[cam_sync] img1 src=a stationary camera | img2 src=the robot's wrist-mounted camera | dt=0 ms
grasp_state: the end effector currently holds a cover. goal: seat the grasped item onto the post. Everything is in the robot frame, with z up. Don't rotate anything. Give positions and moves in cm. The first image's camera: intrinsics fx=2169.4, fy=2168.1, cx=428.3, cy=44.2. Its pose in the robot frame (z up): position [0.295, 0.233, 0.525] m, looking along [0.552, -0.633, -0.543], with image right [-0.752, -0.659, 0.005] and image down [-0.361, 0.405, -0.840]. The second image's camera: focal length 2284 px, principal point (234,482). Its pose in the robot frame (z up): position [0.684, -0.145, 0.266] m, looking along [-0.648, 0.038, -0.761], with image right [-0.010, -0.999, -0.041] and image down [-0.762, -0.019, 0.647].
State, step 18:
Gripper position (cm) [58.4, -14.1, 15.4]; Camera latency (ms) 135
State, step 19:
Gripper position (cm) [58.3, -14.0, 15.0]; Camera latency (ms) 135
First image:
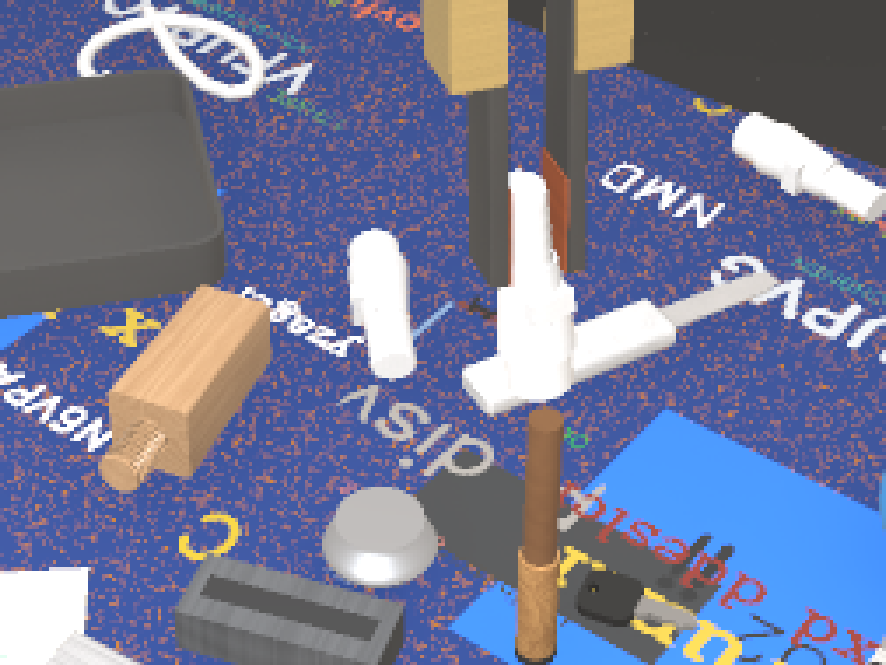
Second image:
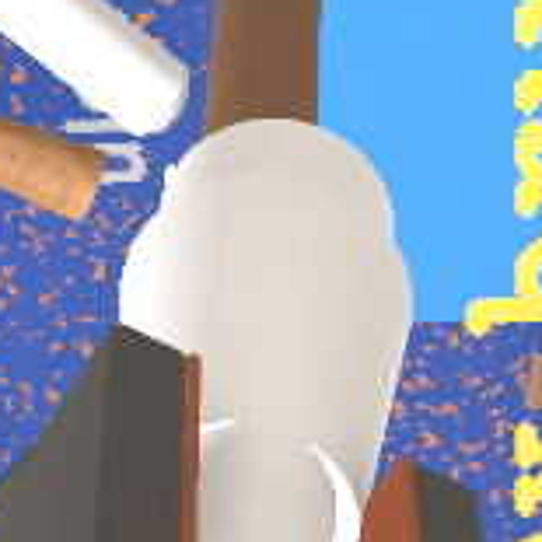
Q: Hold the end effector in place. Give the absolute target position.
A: [58.3, -14.0, 15.0]
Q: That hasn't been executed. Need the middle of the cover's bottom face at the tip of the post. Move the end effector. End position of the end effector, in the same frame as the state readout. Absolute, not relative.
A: [57.9, -13.8, 13.9]
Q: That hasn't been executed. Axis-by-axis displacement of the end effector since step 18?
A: [-0.1, 0.1, -0.4]
